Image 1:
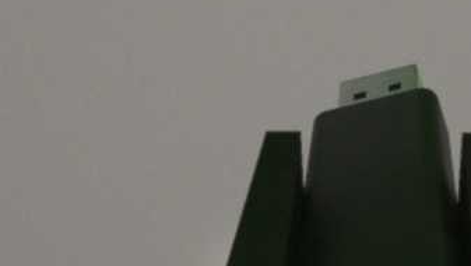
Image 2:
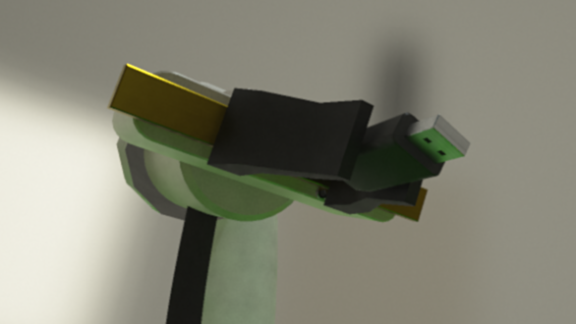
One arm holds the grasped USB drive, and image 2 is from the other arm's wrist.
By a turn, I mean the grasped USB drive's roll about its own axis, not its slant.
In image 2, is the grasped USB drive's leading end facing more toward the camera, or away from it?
toward
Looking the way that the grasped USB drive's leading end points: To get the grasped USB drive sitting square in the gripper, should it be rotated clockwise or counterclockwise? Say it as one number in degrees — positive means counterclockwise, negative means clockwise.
-16
